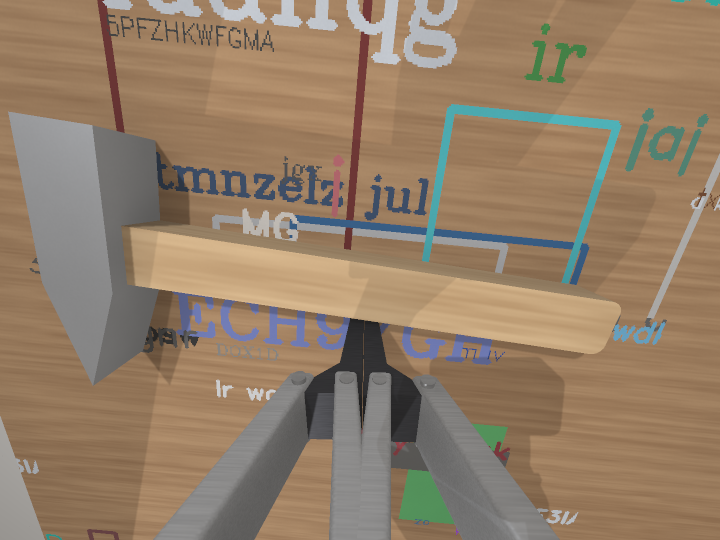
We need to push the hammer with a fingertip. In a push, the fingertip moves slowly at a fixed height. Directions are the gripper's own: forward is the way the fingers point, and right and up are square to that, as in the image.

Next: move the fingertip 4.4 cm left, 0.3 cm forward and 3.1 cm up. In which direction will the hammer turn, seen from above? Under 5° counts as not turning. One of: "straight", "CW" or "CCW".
CCW

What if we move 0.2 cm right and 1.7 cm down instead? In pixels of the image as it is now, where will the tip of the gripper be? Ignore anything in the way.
(367, 364)

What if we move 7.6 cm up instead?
(367, 163)

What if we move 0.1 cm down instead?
(363, 338)

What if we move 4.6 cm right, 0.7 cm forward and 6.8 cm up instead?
(481, 186)

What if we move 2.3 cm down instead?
(363, 374)
